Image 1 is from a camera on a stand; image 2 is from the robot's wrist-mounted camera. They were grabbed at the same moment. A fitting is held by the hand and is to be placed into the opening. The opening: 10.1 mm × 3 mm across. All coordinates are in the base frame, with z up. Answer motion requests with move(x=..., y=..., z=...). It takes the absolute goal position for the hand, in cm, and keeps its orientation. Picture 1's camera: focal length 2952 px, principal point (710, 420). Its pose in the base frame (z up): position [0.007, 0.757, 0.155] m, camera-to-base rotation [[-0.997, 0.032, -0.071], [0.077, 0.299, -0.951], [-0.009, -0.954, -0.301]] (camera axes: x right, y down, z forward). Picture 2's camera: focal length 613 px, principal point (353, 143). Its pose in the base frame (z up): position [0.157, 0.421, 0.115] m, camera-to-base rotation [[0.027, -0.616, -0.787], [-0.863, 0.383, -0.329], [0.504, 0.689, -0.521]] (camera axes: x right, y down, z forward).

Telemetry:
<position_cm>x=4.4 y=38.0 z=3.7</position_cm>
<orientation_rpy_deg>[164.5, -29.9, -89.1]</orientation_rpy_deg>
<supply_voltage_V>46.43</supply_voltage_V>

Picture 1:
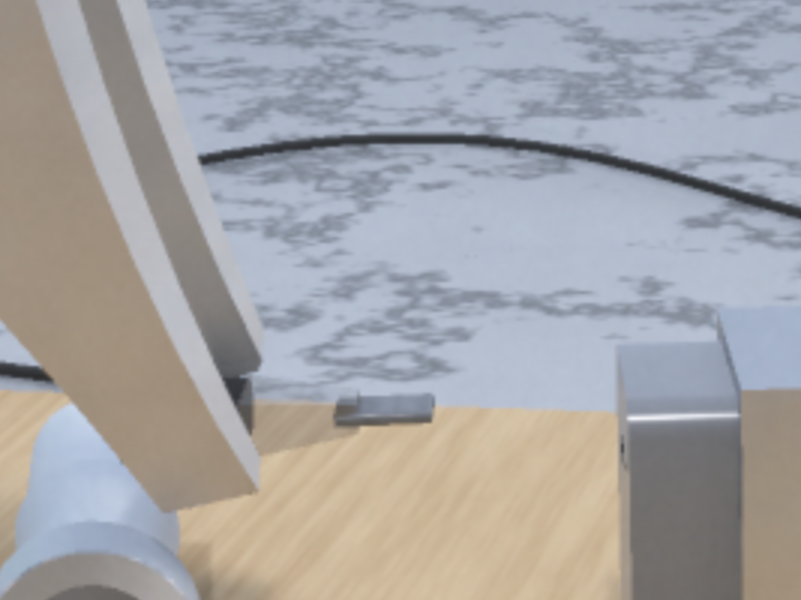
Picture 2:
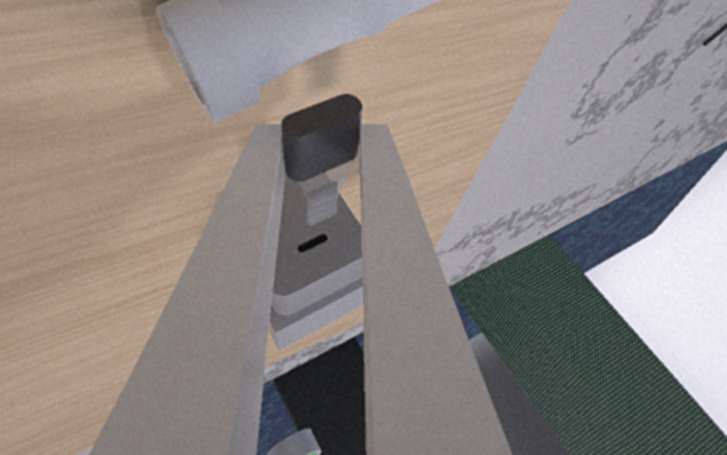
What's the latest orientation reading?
[164.5, -29.9, -89.1]
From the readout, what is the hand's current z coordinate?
3.7 cm
